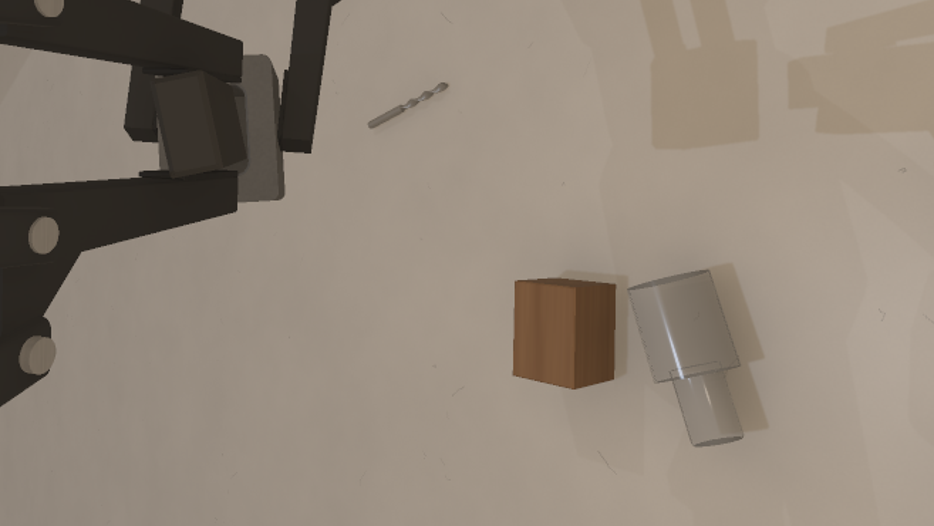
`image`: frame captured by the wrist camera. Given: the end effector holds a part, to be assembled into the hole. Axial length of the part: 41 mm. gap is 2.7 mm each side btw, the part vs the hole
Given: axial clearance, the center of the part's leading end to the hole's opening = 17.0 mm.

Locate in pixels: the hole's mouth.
(216, 129)
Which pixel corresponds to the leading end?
(220, 126)
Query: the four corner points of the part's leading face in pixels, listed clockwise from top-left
(195, 94), (230, 88), (245, 157), (210, 163)
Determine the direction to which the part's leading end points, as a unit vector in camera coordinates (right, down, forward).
[-0.08, -0.06, 0.99]
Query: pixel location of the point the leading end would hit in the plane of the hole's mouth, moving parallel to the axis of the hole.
(230, 133)
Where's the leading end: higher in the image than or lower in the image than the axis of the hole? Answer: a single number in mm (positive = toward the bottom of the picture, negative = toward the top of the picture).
+0.7
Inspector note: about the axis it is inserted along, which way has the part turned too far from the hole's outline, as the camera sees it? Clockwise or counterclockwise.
counterclockwise
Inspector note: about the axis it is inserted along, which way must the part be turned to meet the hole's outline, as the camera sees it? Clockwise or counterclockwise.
clockwise
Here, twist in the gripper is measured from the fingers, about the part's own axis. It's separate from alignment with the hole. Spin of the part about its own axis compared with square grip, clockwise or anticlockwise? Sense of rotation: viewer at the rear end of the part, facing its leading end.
Anticlockwise
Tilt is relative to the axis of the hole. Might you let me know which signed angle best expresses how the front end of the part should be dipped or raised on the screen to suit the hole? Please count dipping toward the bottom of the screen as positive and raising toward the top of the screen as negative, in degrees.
+5.0°
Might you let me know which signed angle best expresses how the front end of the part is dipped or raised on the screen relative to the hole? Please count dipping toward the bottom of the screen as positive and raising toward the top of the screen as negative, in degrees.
-5.0°
